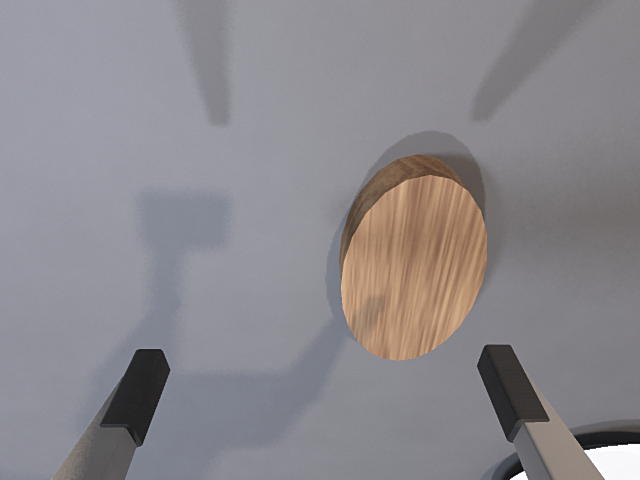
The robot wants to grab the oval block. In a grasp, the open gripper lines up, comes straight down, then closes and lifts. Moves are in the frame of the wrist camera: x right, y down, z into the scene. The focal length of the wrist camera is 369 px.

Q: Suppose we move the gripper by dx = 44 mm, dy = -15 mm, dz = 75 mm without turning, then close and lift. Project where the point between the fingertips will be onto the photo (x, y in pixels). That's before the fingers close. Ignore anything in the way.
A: (412, 278)

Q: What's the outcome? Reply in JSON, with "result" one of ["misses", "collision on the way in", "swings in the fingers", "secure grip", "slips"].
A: {"result": "secure grip"}

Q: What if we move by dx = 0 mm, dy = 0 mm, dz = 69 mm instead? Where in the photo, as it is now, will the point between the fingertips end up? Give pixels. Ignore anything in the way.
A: (321, 311)

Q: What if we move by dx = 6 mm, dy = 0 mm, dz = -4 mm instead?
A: (345, 362)

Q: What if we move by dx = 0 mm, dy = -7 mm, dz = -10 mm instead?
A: (323, 343)

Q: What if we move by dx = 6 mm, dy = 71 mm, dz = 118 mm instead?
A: (332, 413)
